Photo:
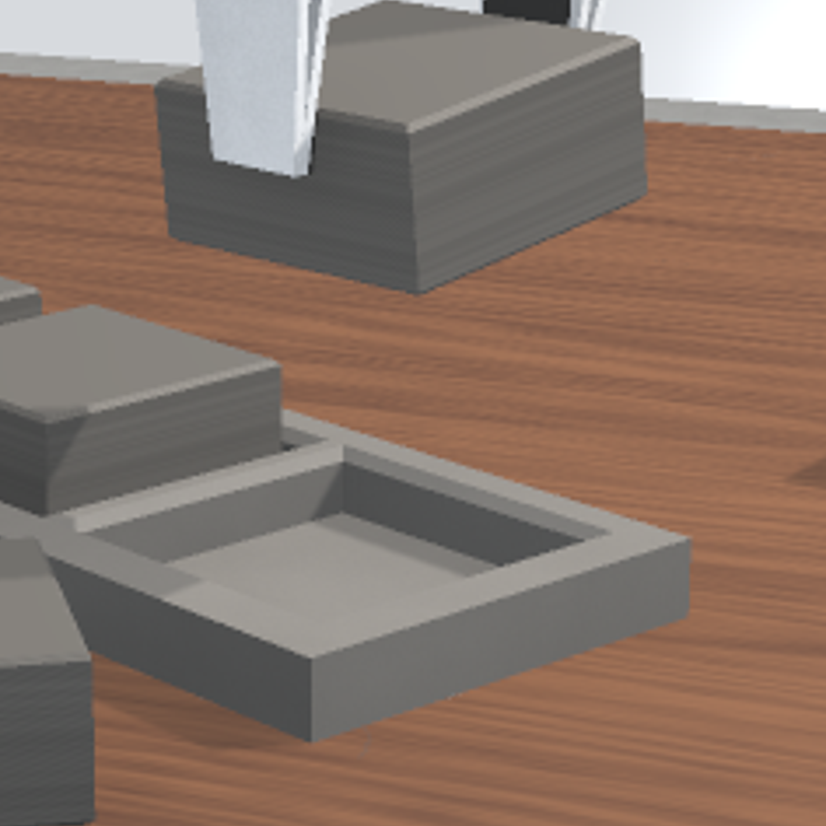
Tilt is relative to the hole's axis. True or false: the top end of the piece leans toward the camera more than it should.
True

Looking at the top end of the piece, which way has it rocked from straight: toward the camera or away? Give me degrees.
Toward the camera, 4°

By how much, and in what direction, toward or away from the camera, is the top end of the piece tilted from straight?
4° toward the camera

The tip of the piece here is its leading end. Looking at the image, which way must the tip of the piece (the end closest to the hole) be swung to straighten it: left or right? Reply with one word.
left

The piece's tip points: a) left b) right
b

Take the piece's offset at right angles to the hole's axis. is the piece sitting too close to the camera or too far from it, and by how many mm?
too close to the camera, 11.3 mm

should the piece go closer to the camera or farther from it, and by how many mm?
farther from the camera, 11.3 mm

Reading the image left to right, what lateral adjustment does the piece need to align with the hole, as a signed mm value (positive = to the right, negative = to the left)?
-11.0 mm

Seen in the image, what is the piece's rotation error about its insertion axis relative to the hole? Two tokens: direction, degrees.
anticlockwise 4

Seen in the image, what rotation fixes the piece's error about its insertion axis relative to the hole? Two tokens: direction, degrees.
clockwise 4

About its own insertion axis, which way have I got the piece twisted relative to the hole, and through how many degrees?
Counterclockwise, through 4 degrees.
